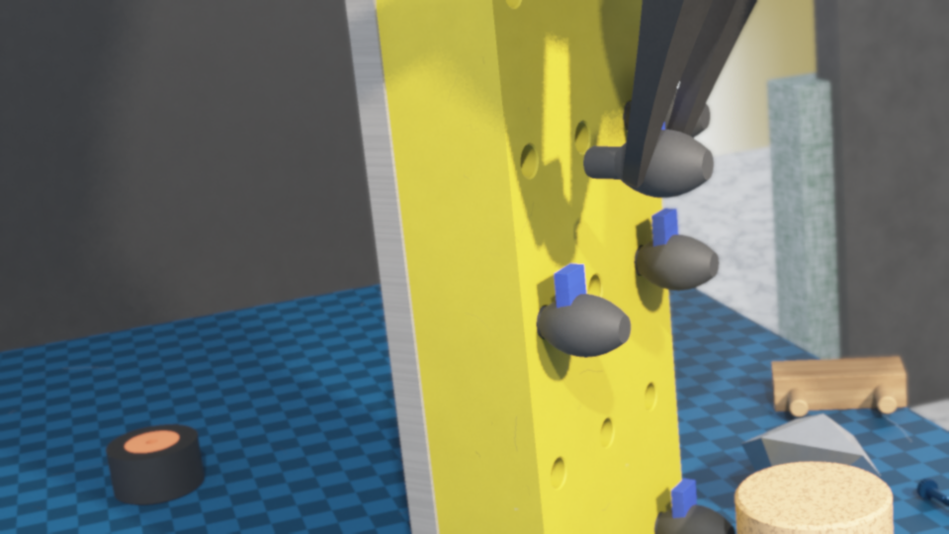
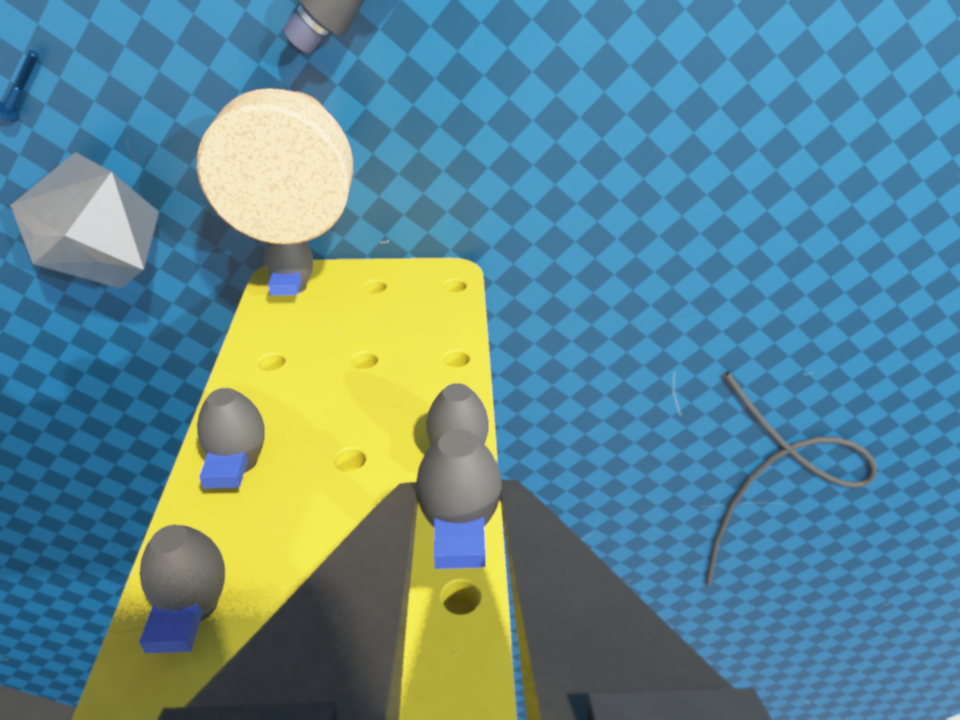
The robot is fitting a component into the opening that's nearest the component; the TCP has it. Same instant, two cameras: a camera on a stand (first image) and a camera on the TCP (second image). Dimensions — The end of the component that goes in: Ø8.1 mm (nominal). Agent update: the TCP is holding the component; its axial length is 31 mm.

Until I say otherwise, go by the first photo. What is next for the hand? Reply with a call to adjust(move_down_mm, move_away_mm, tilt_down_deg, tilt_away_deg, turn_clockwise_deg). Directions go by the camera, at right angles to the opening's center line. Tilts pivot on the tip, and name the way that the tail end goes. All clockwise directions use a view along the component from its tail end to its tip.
adjust(0.0, 0.0, 0, 0, 0)
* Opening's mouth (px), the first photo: [529, 161]
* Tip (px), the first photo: [589, 162]
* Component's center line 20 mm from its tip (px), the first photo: [665, 164]
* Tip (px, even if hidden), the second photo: [459, 549]
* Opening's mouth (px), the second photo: [460, 596]
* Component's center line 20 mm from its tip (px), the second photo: [458, 484]
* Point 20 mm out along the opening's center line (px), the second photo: [459, 540]
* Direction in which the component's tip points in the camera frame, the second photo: [-0.01, 0.78, 0.62]
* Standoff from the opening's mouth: 17.0 mm
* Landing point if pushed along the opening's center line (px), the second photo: [460, 596]
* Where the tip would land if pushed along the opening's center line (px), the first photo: [529, 161]
